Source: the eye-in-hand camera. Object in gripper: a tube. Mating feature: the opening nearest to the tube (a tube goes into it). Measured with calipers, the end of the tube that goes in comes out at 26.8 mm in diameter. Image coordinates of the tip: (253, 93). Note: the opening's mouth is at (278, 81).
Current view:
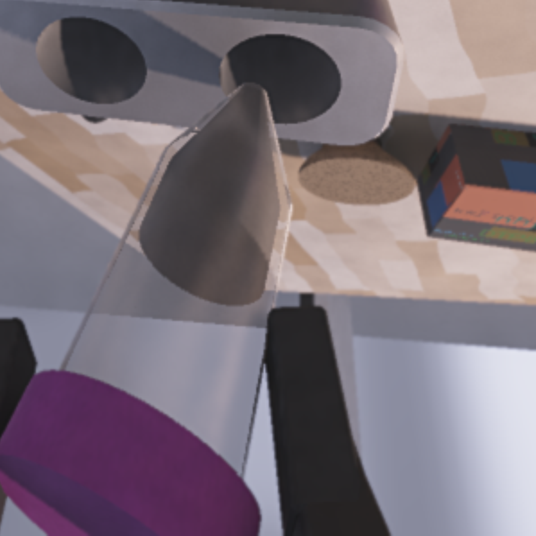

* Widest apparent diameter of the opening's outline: 123 px
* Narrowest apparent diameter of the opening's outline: 89 px
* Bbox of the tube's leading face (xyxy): [239, 82, 267, 103]
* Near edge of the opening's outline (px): (281, 34)
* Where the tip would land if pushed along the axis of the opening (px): (253, 87)
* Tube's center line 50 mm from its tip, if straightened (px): (232, 376)

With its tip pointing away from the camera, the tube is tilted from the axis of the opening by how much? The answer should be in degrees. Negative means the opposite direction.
1

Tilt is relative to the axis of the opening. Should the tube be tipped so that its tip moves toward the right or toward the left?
Its tip should move toward the left.

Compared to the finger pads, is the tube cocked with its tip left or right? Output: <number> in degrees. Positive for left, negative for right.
-21

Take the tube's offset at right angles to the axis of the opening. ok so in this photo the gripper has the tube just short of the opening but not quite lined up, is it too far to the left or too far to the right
too far to the left

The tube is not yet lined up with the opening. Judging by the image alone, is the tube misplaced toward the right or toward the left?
Toward the left

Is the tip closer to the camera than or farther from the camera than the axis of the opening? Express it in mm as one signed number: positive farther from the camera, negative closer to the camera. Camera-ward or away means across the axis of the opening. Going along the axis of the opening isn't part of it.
2.7

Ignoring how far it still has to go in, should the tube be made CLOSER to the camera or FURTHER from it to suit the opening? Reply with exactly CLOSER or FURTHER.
CLOSER
